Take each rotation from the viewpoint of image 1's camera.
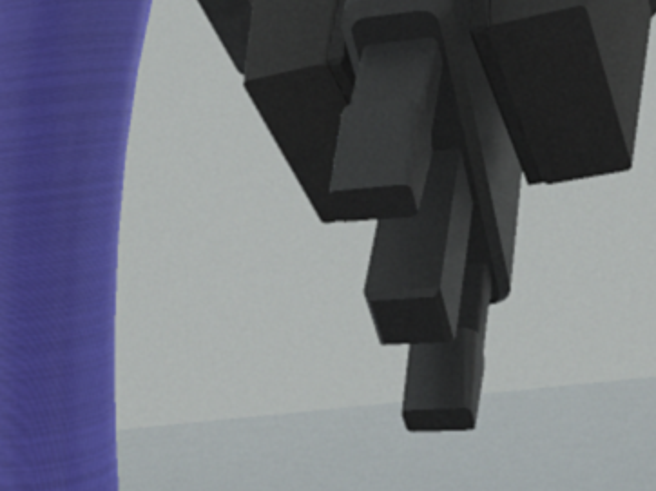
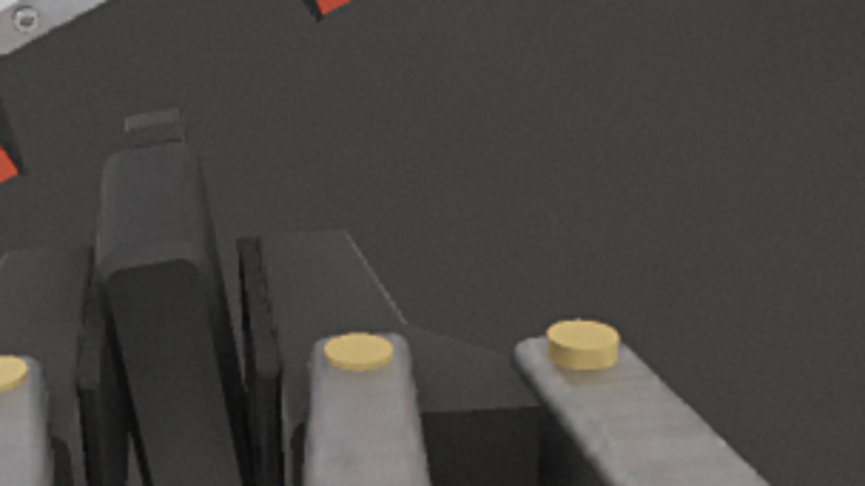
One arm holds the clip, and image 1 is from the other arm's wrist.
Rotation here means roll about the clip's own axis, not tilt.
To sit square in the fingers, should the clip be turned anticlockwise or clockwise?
Anticlockwise
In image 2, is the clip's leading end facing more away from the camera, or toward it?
Away
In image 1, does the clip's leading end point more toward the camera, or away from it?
Toward
